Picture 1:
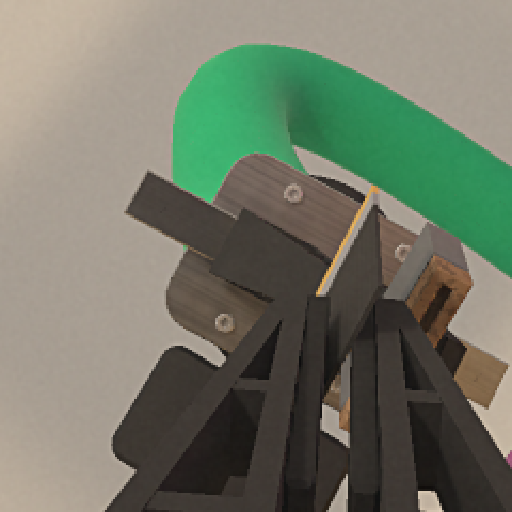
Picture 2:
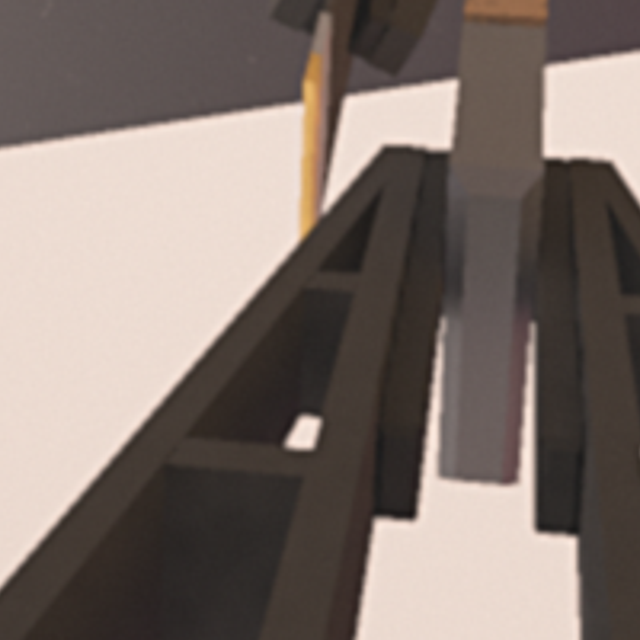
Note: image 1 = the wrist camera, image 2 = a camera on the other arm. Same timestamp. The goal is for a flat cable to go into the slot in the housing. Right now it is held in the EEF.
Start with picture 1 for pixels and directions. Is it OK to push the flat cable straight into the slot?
No. Roll the flat cable 2.4° clockwise, as seen from its tail end. Move the flat cable 0.9 cm right and 1.5 cm farther from the camera. Then guide it straight in.

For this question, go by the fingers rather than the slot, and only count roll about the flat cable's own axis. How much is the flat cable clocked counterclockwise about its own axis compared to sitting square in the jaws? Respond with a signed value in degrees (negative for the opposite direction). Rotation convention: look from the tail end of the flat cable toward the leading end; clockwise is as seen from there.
-23.5
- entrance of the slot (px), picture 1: (405, 358)
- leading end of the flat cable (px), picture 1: (337, 258)
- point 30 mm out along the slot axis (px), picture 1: (415, 459)
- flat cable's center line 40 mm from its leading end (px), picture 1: (329, 373)
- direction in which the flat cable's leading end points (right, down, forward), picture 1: [0.08, -0.17, 0.98]
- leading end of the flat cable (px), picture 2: (305, 197)
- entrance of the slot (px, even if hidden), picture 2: (498, 131)
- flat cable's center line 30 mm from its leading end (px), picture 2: (347, 3)
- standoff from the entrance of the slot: 0.0 cm
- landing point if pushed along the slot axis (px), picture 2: (305, 198)
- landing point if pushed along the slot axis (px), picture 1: (337, 257)
